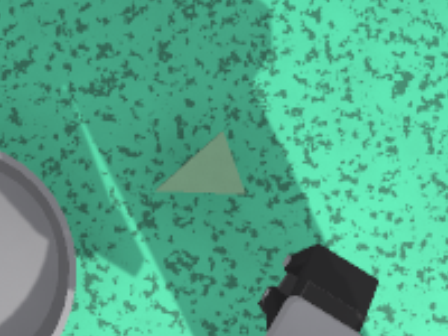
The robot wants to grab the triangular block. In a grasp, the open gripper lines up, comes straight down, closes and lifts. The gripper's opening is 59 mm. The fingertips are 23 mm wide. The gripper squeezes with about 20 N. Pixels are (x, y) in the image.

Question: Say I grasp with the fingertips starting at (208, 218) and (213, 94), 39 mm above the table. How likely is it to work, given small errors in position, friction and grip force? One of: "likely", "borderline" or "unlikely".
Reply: likely
